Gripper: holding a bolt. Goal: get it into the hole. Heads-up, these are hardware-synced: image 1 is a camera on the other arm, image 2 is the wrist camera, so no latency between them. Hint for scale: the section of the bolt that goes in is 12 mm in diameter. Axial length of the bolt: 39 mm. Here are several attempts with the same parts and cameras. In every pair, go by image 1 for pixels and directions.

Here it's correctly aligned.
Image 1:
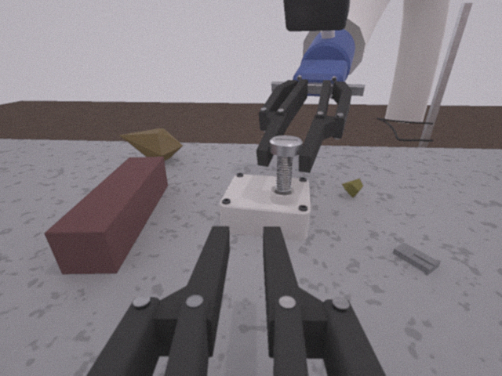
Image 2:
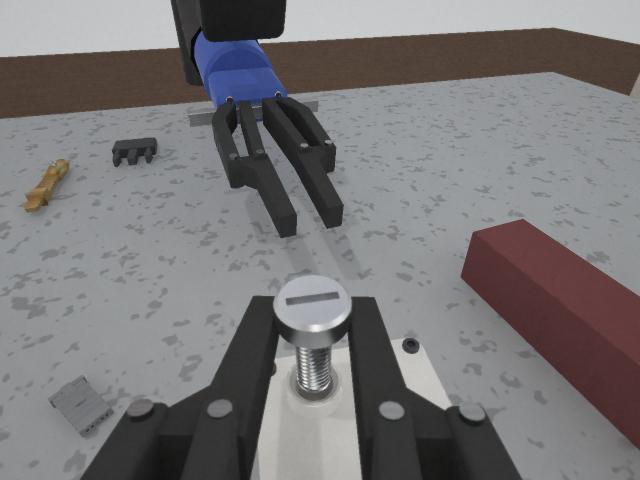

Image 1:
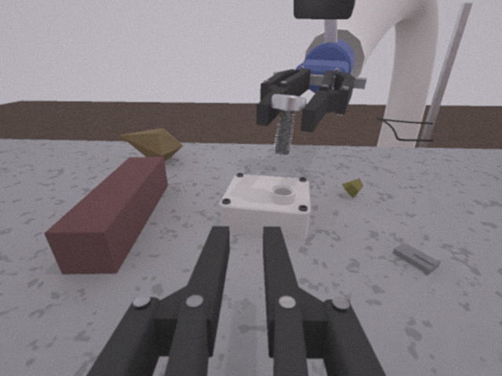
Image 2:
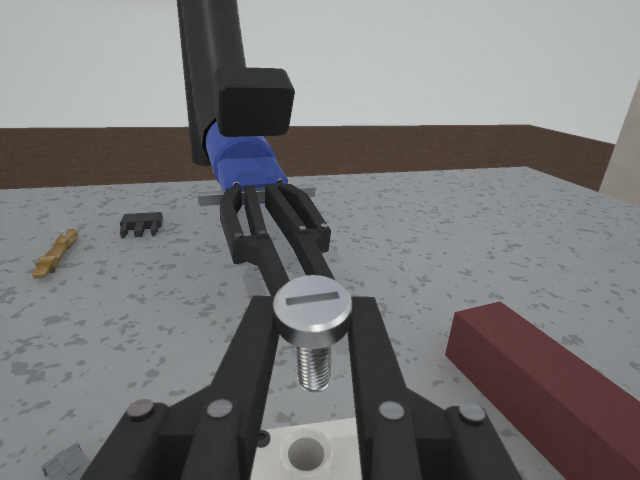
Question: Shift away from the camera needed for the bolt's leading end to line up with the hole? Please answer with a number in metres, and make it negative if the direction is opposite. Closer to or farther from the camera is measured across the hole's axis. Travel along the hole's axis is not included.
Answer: 0.0045
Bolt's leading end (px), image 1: (281, 154)
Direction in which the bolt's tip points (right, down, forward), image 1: [-0.11, 0.95, 0.30]
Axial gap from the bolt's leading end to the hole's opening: 0.0303 m

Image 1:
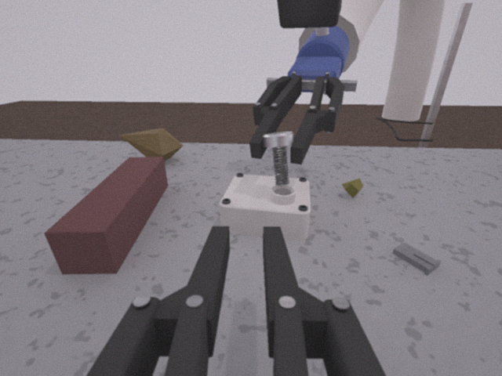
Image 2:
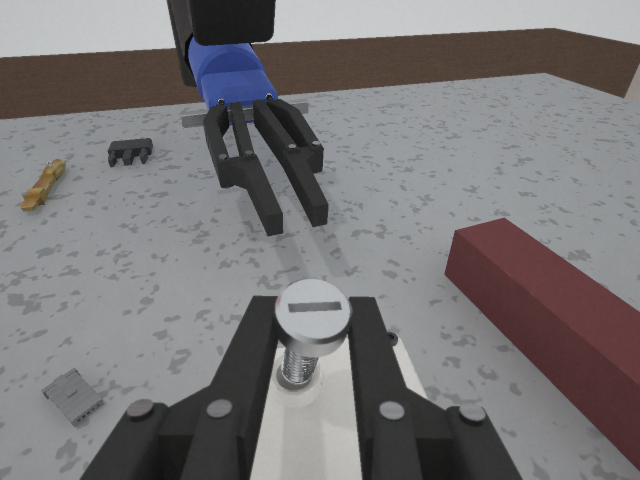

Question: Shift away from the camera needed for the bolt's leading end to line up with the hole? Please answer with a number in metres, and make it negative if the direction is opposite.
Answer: -0.0022
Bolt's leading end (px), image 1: (282, 184)
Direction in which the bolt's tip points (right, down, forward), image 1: [0.11, 0.96, 0.26]
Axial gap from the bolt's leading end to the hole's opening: 0.0037 m

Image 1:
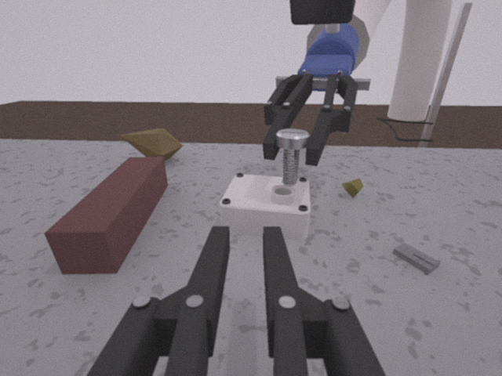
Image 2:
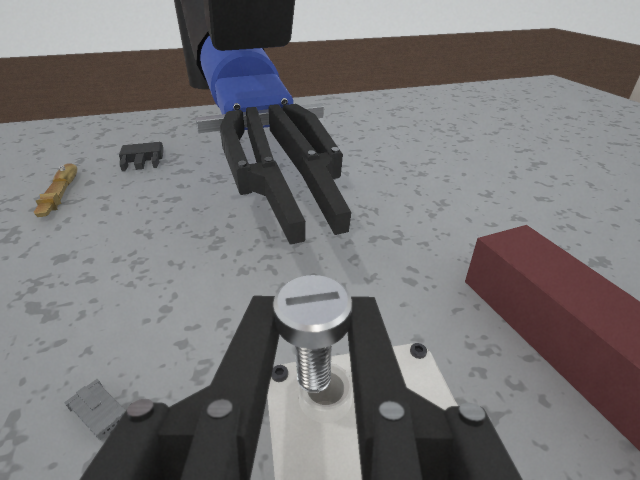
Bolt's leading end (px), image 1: (289, 183)
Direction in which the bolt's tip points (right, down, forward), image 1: [0.00, 0.89, 0.45]
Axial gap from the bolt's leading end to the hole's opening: 0.0060 m

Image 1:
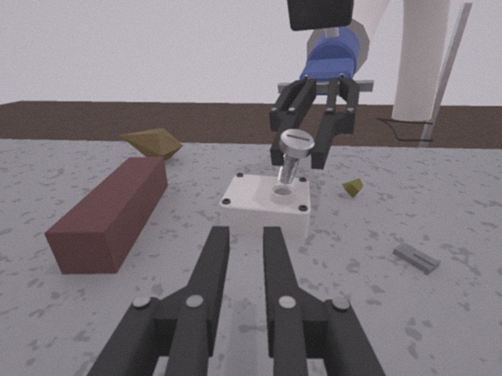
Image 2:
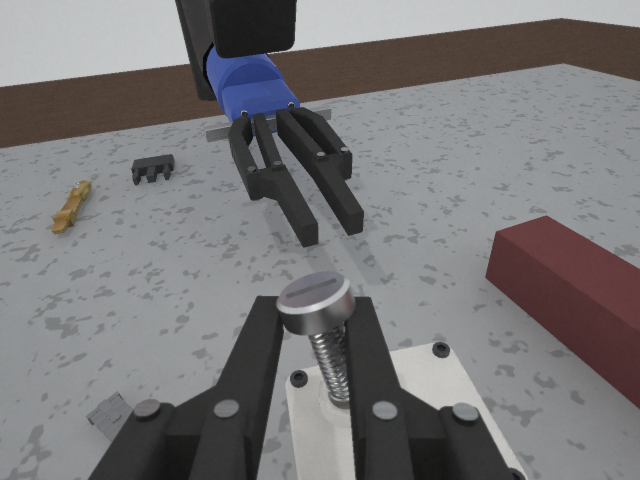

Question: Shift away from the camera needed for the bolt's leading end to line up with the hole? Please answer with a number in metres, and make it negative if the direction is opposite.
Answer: -0.0044
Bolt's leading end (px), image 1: (285, 179)
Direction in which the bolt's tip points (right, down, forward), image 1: [-0.13, 0.70, 0.70]
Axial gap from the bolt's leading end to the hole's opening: 0.0068 m

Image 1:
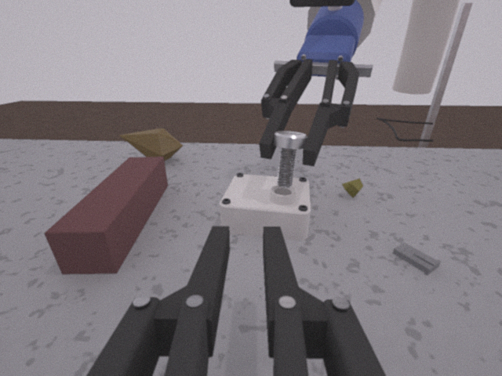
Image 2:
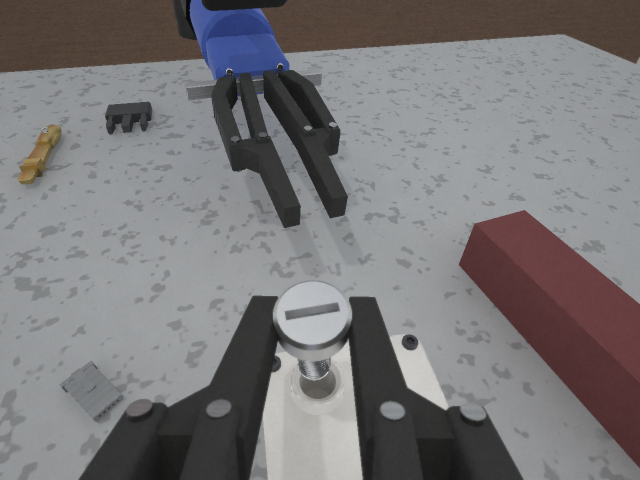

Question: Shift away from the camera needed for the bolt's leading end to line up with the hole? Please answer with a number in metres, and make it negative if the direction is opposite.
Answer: 0.0028
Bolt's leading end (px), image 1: (284, 185)
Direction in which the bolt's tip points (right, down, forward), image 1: [-0.08, 0.93, 0.36]
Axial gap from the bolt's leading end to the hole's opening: 0.0053 m
